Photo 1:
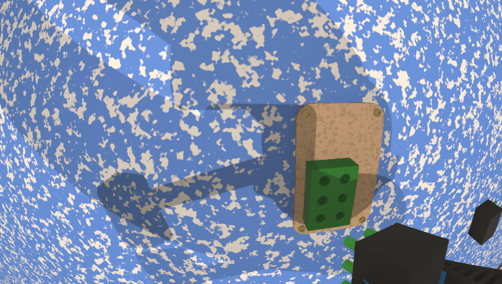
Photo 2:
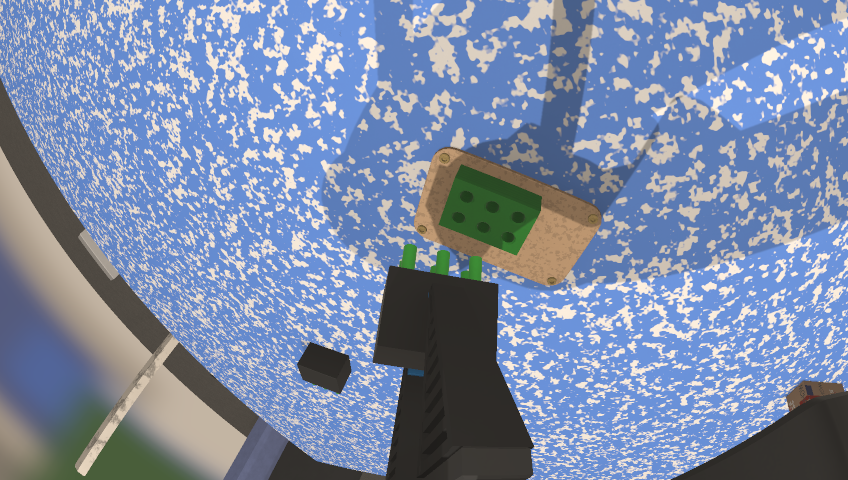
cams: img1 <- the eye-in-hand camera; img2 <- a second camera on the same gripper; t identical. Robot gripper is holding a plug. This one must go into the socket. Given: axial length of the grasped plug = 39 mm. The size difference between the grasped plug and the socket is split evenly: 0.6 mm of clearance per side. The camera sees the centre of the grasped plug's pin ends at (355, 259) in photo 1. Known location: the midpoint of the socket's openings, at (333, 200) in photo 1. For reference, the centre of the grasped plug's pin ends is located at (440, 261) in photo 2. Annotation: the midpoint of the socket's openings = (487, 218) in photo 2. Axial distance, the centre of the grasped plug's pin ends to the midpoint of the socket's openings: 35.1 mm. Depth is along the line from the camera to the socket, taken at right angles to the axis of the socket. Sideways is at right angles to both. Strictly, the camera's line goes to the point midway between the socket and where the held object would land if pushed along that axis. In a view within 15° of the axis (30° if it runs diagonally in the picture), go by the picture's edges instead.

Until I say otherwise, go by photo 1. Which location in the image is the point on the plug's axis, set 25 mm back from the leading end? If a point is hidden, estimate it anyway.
(395, 282)
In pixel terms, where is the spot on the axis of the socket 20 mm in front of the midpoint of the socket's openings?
(347, 220)
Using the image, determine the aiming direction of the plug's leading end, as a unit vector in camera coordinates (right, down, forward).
[-0.29, -0.01, 0.96]
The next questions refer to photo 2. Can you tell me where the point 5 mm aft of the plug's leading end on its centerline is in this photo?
(438, 273)
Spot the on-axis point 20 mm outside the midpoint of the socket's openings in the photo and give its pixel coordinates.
(479, 246)
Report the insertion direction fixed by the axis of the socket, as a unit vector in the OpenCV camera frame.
[0.29, -0.61, 0.74]
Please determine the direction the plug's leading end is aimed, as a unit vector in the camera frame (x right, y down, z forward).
[0.10, -0.85, 0.52]
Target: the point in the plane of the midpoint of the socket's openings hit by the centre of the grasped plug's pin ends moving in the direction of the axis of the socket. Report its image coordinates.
(460, 209)
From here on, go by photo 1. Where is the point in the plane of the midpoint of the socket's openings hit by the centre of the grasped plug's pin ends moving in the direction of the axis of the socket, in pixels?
(332, 218)
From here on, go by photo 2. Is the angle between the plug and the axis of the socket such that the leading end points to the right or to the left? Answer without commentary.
Left
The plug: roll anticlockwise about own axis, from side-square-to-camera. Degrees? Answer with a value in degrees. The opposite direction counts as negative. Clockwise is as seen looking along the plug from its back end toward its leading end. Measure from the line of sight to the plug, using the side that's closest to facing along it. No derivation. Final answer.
-9.8
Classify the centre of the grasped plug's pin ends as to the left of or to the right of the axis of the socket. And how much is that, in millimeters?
Left, 12.5 mm
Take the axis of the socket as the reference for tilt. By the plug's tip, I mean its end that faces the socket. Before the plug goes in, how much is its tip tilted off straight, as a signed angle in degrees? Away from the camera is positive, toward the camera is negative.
-16.9°
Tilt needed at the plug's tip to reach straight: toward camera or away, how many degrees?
Away, 16.9°
